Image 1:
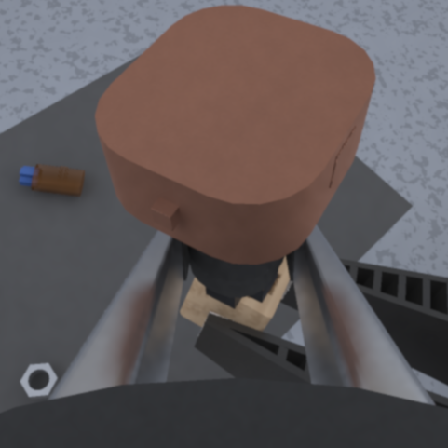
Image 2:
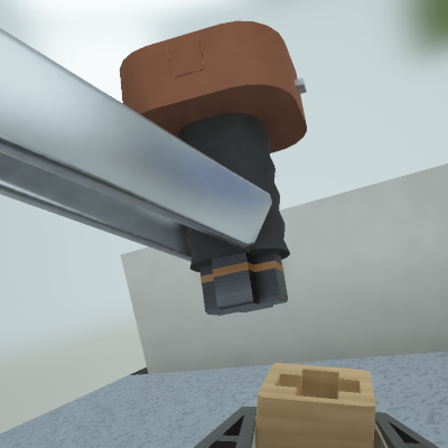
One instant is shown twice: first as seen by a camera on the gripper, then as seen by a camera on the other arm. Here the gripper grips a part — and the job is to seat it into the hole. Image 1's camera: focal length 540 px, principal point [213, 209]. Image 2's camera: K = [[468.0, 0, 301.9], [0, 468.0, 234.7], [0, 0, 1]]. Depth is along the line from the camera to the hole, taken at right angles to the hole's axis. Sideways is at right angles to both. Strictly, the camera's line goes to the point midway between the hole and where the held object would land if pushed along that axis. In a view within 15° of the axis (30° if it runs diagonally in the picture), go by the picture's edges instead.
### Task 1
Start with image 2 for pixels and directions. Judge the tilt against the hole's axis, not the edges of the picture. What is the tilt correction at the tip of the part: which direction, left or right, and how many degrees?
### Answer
Left, 13°

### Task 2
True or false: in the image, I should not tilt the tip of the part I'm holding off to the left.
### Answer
False

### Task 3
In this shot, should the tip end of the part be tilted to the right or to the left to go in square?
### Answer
It should be tilted to the left.

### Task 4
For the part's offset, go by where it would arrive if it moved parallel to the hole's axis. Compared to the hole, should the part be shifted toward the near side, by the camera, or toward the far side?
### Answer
Toward the near side, 4.1 mm.

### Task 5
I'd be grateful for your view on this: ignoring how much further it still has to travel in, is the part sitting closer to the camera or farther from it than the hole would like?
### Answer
farther

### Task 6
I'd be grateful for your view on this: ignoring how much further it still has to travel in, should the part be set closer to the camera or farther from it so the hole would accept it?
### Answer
closer

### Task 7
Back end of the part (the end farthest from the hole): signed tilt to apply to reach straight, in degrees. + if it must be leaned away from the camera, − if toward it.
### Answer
-15°

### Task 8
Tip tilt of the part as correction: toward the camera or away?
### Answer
As correction, the tip should be tilted 15° away from the camera.

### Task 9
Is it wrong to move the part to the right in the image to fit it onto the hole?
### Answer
No
